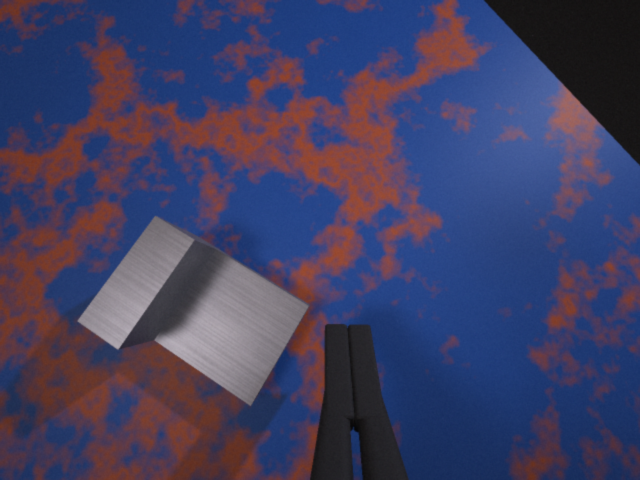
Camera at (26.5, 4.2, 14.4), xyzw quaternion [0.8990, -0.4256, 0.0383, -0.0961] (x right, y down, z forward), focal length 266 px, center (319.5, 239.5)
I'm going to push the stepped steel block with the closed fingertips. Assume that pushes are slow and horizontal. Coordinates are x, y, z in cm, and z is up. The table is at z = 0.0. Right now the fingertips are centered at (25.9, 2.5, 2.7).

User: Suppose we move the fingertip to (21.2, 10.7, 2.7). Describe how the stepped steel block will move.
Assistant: It slides along with almost no turn.
